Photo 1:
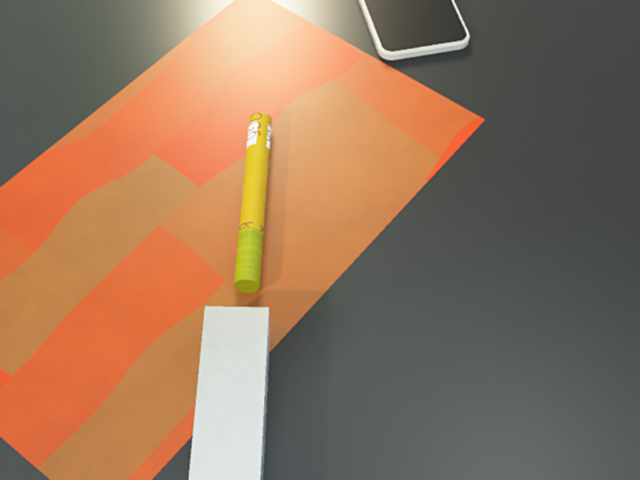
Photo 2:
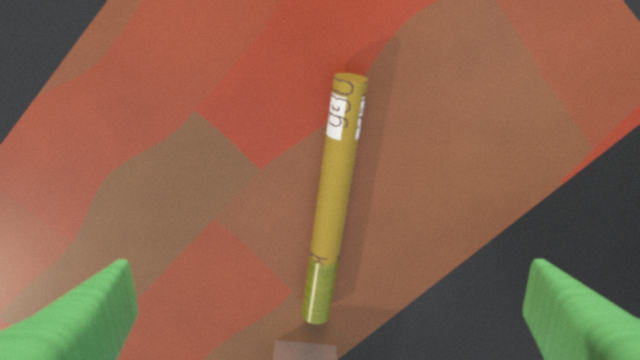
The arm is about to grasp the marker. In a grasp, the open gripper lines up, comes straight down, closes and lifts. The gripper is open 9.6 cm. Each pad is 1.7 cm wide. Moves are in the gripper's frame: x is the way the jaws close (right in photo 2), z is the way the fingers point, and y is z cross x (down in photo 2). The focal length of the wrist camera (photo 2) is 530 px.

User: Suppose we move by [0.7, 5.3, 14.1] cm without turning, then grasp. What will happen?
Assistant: A finger catches its edge, and pushes it aside.

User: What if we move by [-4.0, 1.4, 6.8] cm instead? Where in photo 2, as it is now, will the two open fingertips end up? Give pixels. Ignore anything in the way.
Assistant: [95, 207] and [352, 207]

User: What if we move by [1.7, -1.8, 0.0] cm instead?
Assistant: [195, 224] and [613, 223]
